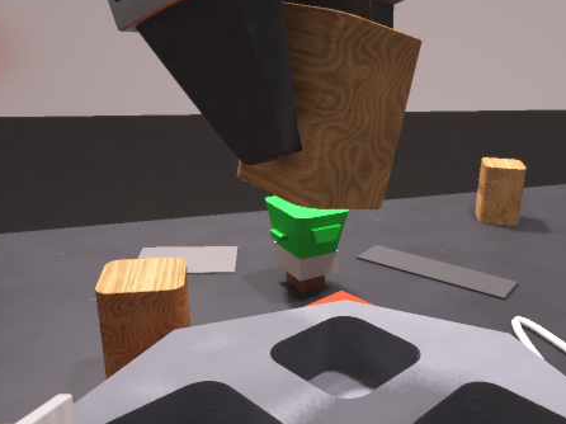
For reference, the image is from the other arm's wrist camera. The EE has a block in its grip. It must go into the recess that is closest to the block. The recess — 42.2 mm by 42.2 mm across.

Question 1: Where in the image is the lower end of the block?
[310, 192]

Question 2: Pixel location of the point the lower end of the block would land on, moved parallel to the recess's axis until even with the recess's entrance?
[307, 350]

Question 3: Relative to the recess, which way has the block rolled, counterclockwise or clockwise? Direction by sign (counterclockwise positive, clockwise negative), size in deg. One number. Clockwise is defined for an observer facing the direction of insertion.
-4

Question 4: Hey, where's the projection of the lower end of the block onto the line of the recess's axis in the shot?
[353, 194]

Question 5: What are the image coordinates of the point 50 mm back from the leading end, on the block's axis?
[345, 26]

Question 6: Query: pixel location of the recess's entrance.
[346, 352]

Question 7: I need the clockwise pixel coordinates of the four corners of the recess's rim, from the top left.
[258, 351], [344, 311], [431, 352], [348, 406]

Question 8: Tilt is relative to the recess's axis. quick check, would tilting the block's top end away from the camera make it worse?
yes

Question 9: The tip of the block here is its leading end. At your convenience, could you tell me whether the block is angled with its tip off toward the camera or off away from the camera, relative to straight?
Toward

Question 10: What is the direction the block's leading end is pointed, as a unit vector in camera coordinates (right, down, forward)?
[-0.24, 0.94, 0.24]

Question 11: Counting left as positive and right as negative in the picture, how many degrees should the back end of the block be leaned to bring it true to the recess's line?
10°

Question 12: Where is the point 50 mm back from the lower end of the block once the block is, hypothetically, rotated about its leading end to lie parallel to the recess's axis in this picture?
[313, 21]

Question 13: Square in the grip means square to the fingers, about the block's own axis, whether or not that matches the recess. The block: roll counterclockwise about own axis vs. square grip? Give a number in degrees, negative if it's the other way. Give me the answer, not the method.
-18

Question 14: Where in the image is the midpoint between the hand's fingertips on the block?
[325, 146]
